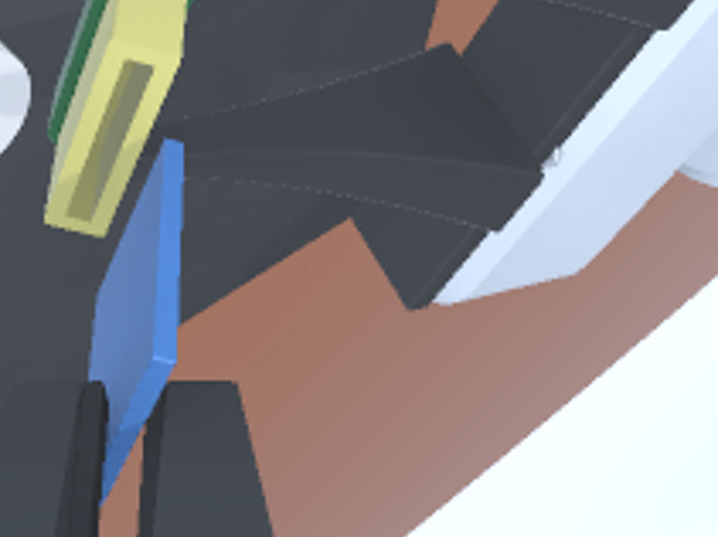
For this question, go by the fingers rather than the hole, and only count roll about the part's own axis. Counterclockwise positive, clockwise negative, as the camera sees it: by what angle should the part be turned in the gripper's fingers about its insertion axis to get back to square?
24°
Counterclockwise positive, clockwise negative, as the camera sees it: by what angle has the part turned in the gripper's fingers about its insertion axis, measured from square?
-24°
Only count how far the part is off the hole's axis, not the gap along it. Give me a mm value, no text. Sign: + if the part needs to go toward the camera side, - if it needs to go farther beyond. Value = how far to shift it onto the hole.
7.4
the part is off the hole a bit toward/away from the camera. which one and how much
away, 7.4 mm
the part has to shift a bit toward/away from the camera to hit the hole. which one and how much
toward, 7.4 mm
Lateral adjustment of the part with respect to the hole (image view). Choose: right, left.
Left
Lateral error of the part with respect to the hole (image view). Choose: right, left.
Right
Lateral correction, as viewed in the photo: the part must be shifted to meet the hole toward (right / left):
Left
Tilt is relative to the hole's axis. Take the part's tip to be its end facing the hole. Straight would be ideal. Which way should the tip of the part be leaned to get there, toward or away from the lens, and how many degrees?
Toward the lens, 9°
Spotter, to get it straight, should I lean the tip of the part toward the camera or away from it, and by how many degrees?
Toward the camera, 9°
